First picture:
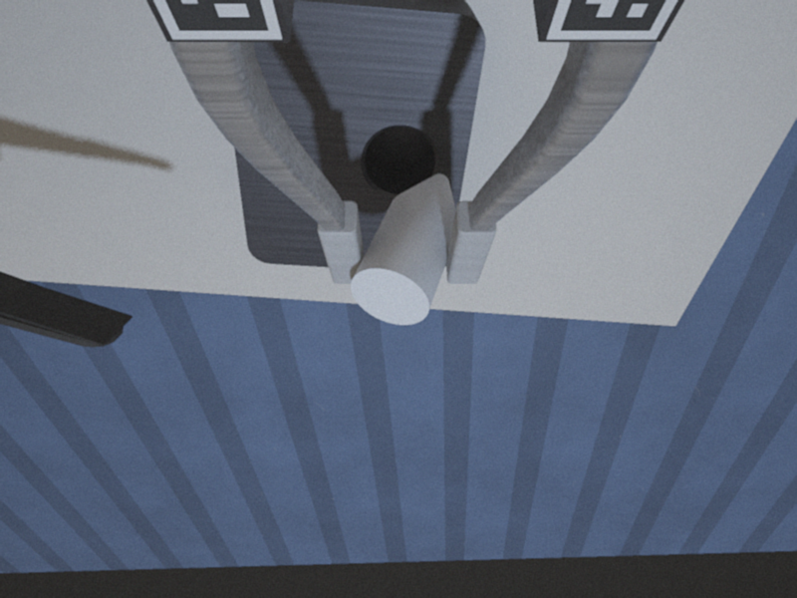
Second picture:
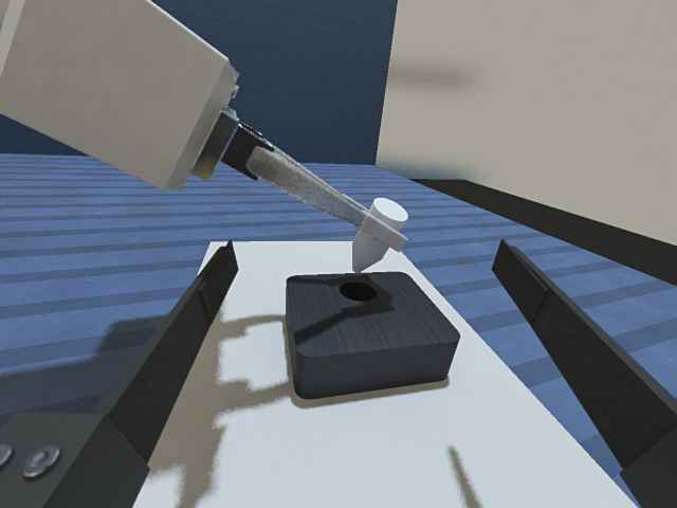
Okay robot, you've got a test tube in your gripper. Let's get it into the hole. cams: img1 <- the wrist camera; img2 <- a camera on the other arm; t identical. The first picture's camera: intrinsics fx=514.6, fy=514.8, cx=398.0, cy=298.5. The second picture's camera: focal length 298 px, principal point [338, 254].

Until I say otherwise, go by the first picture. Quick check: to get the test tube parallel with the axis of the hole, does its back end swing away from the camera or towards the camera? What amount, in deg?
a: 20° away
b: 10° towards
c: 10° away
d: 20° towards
b
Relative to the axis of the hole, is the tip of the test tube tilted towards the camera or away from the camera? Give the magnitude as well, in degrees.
10° towards
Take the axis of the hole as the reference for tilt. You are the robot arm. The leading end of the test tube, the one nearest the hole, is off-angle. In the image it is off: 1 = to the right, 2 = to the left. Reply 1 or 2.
1
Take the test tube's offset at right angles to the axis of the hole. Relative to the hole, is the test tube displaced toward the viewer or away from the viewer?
Away from the viewer
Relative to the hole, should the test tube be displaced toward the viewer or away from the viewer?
Toward the viewer
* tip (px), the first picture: [440, 181]
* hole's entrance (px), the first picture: [400, 163]
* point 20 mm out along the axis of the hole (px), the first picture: [400, 190]
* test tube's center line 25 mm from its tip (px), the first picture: [420, 227]
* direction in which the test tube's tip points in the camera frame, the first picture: [0.31, -0.73, 0.60]
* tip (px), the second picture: [356, 270]
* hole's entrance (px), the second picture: [357, 289]
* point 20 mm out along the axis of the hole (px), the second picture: [361, 264]
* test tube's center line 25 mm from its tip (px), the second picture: [370, 245]
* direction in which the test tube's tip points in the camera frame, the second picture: [-0.35, 0.72, 0.60]
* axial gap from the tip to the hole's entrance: 7.3 mm
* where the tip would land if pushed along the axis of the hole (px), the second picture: [354, 279]
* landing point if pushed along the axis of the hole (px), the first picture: [439, 171]
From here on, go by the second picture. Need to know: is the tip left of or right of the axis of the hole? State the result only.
left
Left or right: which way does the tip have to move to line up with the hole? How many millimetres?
3.1 mm right
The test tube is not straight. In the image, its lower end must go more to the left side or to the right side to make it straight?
right
